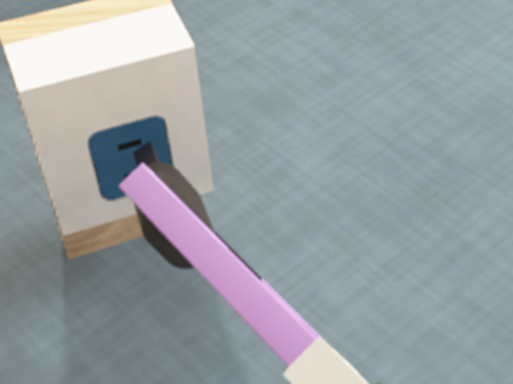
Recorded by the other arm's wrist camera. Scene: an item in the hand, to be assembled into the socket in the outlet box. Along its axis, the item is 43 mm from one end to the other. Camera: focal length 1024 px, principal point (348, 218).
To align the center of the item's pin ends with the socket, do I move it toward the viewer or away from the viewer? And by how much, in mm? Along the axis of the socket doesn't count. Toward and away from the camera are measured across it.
away, 1.1 mm
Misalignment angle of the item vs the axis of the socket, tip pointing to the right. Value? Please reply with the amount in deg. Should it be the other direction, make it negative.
3
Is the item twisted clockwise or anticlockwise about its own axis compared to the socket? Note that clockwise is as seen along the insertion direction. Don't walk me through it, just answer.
anticlockwise
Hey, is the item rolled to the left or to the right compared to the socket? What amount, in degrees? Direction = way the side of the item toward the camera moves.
left, 25°
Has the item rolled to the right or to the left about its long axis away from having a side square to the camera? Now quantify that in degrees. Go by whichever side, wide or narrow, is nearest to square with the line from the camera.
left, 20°
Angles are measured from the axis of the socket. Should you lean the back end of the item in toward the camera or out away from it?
away
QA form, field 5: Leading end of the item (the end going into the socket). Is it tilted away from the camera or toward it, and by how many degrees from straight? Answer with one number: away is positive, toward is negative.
11°
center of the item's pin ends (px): (154, 161)
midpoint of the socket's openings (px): (132, 159)
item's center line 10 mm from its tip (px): (160, 178)
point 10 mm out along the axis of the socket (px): (141, 180)
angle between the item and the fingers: 20°
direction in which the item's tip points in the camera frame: [-0.32, -0.57, 0.76]
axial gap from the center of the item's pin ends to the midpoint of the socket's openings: 5.3 mm
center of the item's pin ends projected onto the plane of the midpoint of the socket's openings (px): (149, 150)
